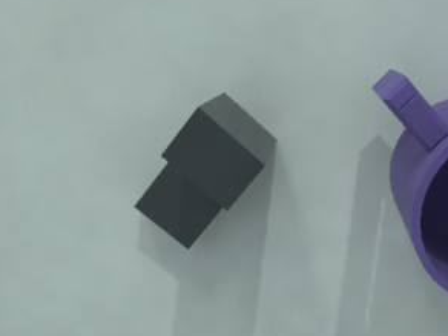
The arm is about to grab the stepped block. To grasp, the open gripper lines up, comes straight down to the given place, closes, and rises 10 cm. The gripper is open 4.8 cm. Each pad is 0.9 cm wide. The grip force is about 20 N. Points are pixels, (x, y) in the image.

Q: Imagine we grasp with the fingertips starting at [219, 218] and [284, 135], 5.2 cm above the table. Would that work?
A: Yes
